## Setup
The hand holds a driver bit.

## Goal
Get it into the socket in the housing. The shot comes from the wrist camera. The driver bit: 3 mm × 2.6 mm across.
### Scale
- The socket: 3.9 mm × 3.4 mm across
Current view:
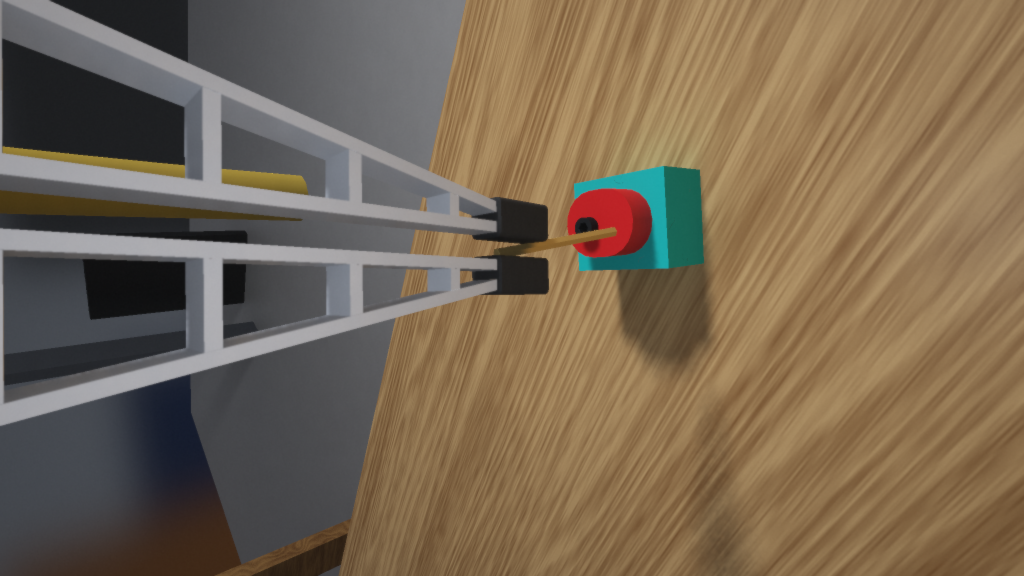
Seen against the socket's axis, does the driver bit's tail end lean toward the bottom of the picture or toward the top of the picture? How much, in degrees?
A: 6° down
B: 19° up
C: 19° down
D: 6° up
A
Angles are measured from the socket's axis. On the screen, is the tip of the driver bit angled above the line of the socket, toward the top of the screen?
Yes
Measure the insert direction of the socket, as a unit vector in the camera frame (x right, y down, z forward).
[0.74, -0.11, 0.66]
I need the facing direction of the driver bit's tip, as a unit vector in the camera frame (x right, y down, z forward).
[0.80, -0.20, 0.57]
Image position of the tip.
(613, 231)
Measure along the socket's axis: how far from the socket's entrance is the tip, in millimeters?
9.6 mm
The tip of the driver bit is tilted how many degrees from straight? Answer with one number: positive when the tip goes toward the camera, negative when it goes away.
+6°
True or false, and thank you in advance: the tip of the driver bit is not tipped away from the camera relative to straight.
True
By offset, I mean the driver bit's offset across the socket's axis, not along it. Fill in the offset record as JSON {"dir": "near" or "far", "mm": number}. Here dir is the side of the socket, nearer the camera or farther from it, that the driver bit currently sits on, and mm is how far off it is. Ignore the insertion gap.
{"dir": "near", "mm": 20.1}
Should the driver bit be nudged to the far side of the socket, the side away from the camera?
Yes
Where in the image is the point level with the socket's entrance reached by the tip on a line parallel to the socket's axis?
(632, 230)
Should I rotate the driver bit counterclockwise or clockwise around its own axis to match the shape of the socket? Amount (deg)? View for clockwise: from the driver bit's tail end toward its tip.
Can't tell exactly from this view: probably between 10° clockwise and 25° counterclockwise. I'd look again from closer, or from another side.
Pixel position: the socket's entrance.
(583, 228)
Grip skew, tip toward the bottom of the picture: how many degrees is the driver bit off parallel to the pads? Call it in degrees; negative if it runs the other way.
-11
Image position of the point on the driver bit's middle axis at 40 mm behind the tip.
(506, 252)
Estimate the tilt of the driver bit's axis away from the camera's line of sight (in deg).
43°
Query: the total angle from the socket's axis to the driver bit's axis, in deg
8°
